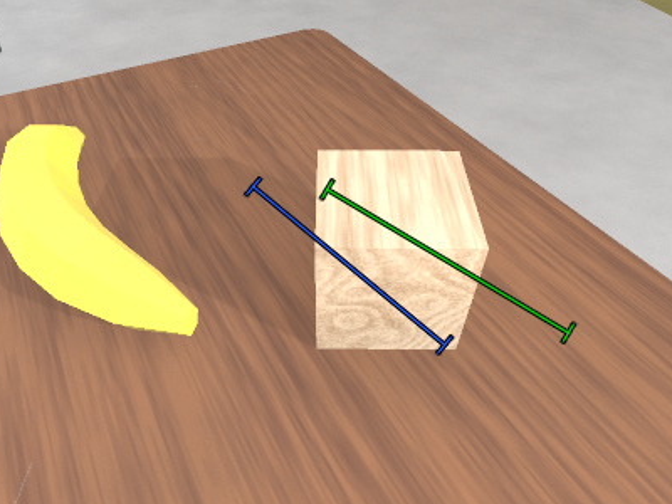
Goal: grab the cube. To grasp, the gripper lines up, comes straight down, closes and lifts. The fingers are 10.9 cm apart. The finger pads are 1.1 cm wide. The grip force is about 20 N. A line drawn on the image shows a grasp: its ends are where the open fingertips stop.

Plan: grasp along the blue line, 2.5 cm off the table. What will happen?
It slips out as the fingers close.
